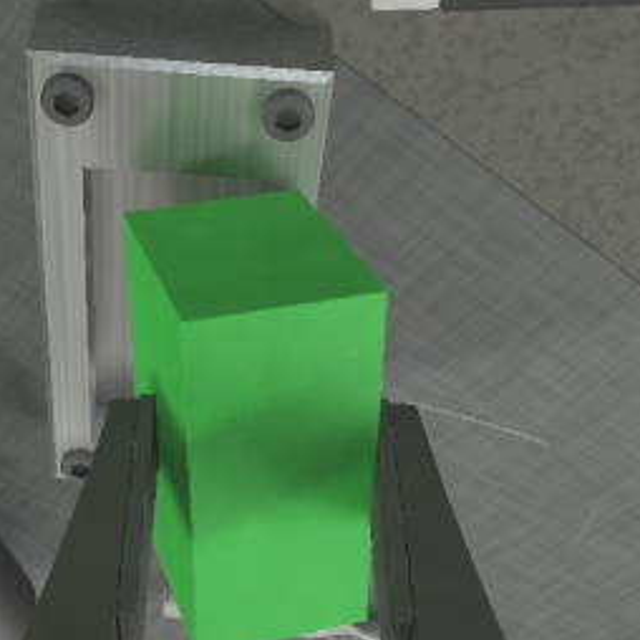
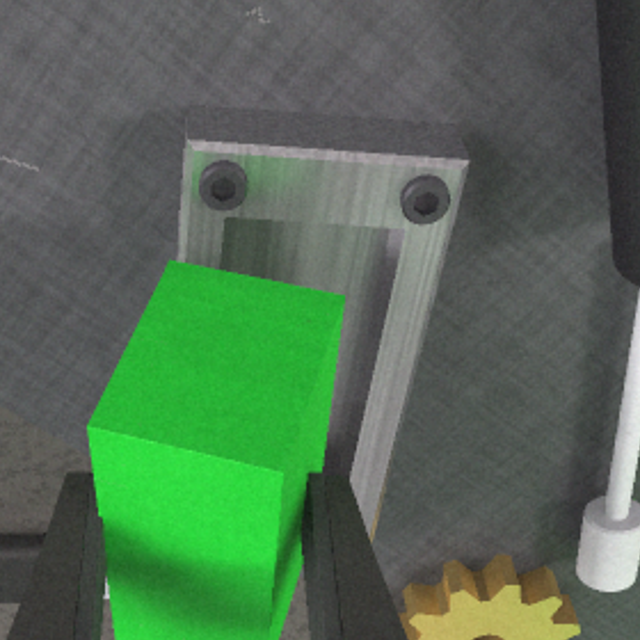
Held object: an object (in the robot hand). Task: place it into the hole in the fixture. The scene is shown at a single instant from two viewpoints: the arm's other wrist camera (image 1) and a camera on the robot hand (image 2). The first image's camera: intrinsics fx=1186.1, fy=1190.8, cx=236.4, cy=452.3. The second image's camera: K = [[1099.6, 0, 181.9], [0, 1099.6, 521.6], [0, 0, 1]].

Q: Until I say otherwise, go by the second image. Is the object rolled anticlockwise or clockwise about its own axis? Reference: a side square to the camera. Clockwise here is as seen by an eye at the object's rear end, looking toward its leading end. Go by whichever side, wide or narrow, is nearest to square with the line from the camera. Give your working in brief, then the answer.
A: Across its leading end, its midline runs from (174, 388) to (328, 423)
Square to the camera, that would run from (175, 377) to (325, 434)
So it's rolled about 12° anticlockwise
Answer: Anticlockwise
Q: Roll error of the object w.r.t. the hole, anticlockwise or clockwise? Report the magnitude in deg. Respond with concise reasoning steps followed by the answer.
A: Across its leading end, its midline runs from (174, 388) to (328, 423)
Matched to the hole, that would run from (174, 385) to (328, 426)
So it's rolled about 3° anticlockwise
Answer: Anticlockwise, 3°
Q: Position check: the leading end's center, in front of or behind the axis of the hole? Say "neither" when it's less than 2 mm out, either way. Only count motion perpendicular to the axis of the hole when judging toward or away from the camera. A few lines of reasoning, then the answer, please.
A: The second image: leading end at (250, 405), hole at (290, 375)
The first image: leading end at (216, 365), hole at (173, 324)
Let g be the gap along the axis, d the offset away from the second image's camera, and s the offset to the right in the second image
s ≈ -6.8 mm
In the second image it looks 3.9 mm out along the axis: 0.57 g + 0.82 d + 0.03 s = 3.9
In the first image it looks 5.4 mm out along the axis: 0.64 g - 0.75 d + 0.17 s = 5.4
Solving: g = 8.9 mm, d = -1.2 mm
Answer: neither
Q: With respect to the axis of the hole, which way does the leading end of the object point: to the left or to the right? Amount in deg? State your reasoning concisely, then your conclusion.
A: Leading end at (250, 405)
30 mm back along its center line: (191, 557)
If it were straight, that would be at (258, 537)
The difference has a component of 70.2 px to the left
At about 7.23 px/mm, that's 70.2 / 7.23 = 9.7 mm
Its rear end leans asin(9.7 / 30) = 19° that way, so its leading end points to the right
Answer: Right, 19°
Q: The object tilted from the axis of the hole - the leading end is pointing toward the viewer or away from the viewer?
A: Toward
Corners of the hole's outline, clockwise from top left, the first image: (82, 167), (275, 180), (246, 451), (90, 442)
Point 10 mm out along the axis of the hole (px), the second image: (294, 412)
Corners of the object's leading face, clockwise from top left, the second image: (170, 259), (345, 294), (315, 523), (177, 490)
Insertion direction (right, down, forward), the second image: [0.01, -0.67, 0.74]
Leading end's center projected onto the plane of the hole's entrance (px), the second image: (248, 373)
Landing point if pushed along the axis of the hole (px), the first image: (217, 327)
